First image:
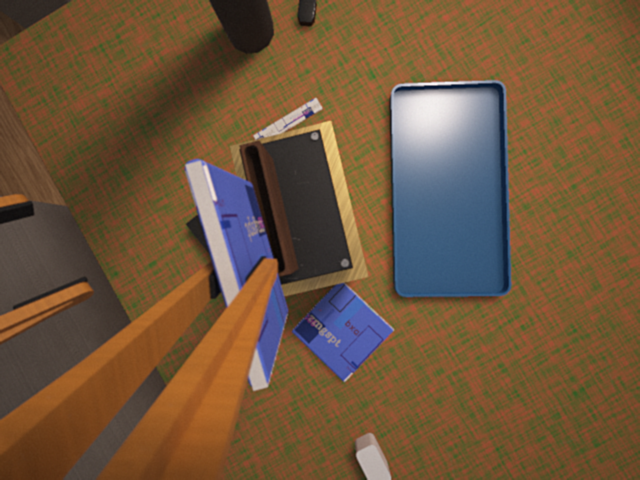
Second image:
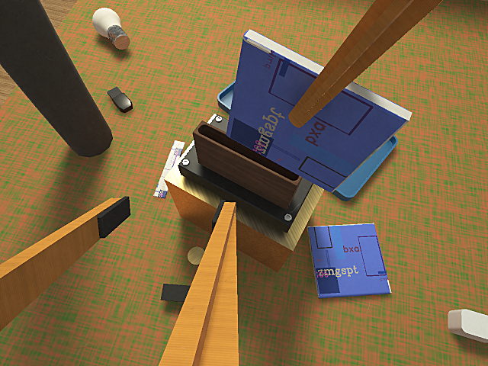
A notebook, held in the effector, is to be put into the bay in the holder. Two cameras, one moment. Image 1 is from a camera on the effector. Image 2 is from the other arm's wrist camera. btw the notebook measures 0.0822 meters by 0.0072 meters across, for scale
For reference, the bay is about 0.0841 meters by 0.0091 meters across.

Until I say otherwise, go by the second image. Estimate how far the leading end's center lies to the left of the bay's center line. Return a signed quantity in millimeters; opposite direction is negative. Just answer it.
-23.5
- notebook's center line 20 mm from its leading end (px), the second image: x=287, y=145
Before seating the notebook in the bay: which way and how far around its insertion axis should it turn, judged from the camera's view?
clockwise 2°
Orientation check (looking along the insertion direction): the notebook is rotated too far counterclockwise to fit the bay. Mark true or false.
True
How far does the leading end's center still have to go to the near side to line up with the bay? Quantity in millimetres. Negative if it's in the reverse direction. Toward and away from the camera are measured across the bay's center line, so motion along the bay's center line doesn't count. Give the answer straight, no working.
-11.5
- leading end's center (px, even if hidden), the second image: x=279, y=160
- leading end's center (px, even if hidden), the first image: x=264, y=249
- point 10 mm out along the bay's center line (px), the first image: x=260, y=207
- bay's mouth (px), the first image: x=264, y=209
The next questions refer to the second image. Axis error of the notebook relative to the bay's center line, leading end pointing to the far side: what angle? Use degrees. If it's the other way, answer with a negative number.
1
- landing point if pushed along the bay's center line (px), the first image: x=269, y=249
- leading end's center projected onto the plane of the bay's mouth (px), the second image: x=276, y=170
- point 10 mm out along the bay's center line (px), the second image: x=247, y=144
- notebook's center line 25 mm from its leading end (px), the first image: x=257, y=255
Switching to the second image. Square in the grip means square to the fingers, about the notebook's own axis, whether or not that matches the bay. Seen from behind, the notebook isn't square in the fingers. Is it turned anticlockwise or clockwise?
anticlockwise
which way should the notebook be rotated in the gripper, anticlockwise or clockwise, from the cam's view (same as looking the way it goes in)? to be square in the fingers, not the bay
clockwise
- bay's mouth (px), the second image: x=247, y=151
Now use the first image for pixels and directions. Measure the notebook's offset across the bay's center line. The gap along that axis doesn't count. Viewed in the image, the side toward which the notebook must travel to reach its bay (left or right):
Left
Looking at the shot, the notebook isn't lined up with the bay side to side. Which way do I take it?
Left
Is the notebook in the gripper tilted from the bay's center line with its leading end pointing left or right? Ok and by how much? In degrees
3 deg left
